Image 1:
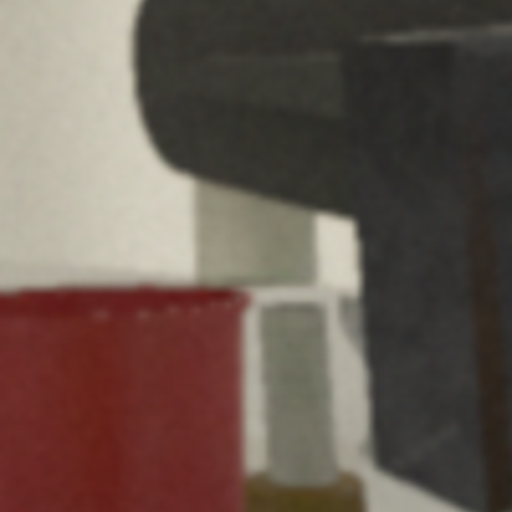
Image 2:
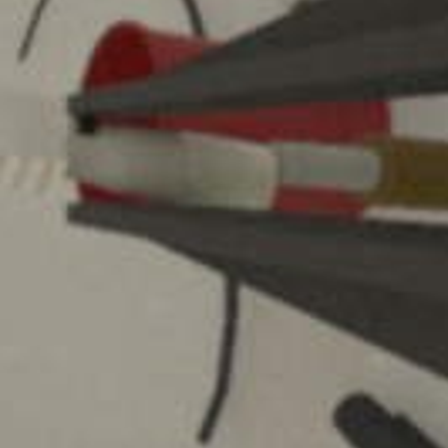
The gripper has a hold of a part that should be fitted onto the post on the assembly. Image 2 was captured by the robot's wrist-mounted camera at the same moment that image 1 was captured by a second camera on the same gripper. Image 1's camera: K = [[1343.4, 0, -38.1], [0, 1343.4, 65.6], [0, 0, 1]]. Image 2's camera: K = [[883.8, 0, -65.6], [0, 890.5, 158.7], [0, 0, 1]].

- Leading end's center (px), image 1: (256, 282)
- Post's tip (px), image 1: (291, 306)
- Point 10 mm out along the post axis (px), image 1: (286, 221)
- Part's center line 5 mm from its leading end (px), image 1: (255, 239)
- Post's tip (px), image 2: (275, 162)
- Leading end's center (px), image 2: (258, 185)
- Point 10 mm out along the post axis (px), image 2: (227, 158)
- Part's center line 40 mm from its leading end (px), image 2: (51, 144)
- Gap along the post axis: 3 mm
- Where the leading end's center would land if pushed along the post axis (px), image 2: (273, 186)
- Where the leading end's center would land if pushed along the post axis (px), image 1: (258, 309)

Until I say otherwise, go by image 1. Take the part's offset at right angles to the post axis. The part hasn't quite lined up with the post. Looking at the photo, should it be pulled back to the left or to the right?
It should be pulled back to the right.

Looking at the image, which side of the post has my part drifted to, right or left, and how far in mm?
Left, 4 mm

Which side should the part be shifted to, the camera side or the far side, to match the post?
The far side, 2 mm.

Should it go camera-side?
No.

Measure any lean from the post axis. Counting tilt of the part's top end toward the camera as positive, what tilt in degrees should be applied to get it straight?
11°

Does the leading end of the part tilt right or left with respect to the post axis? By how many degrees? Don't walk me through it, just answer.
Left, 2 deg
